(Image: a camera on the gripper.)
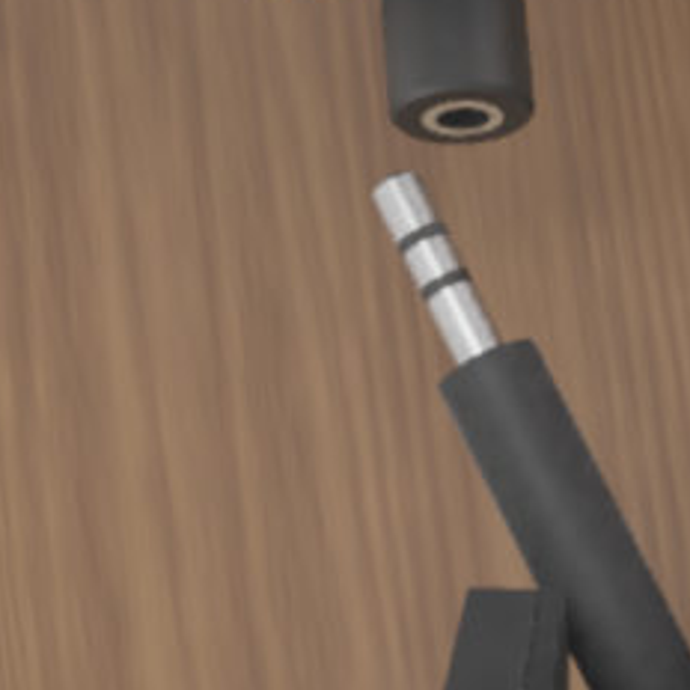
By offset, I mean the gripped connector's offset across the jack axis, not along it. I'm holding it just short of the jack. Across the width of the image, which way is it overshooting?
To the left.
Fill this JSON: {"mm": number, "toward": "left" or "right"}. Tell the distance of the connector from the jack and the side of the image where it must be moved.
{"mm": 5.0, "toward": "right"}
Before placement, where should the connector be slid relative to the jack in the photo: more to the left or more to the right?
It should be slid more to the right.
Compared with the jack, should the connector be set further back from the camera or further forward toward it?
Further back
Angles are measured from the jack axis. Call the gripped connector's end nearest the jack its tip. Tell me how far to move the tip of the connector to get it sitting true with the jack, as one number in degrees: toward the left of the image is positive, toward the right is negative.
-22°
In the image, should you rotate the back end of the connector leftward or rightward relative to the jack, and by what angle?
Leftward, 22°
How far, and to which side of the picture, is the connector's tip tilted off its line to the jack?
22° to the left
